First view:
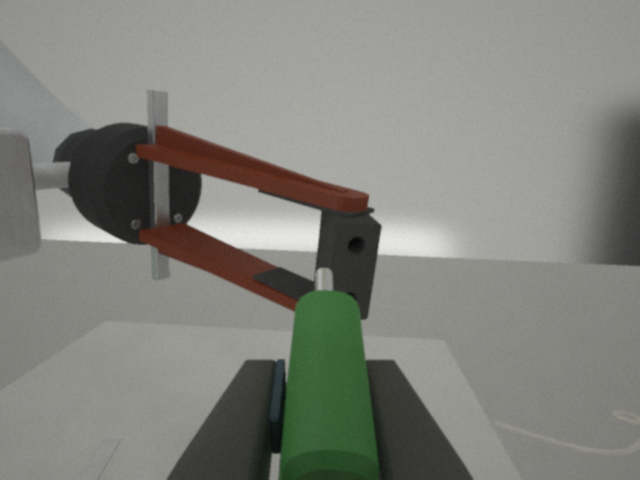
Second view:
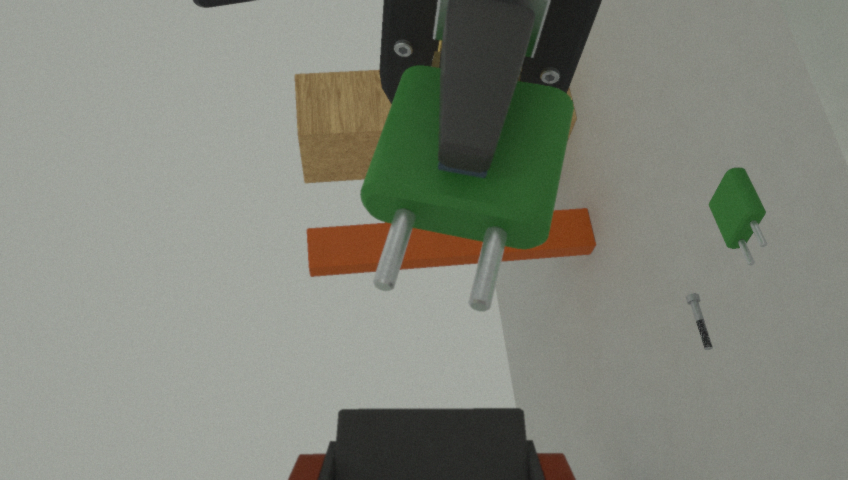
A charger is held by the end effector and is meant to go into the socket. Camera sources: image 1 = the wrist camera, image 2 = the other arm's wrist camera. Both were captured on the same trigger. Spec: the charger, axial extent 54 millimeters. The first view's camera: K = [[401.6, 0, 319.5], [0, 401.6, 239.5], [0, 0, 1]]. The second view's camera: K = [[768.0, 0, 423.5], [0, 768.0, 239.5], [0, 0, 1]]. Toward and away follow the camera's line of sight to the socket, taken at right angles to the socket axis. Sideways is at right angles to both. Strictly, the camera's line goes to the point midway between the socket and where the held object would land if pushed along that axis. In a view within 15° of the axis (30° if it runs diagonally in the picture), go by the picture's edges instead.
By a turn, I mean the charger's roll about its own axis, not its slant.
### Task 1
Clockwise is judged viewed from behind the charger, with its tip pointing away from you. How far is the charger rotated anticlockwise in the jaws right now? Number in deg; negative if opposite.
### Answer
-7

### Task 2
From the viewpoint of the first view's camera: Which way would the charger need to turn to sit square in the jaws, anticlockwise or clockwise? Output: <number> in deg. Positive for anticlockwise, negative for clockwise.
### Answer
7

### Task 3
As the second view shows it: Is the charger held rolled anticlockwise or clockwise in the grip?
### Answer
Anticlockwise

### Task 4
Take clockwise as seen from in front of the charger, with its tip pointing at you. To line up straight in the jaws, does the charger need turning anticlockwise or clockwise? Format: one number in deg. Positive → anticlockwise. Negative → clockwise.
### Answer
-7
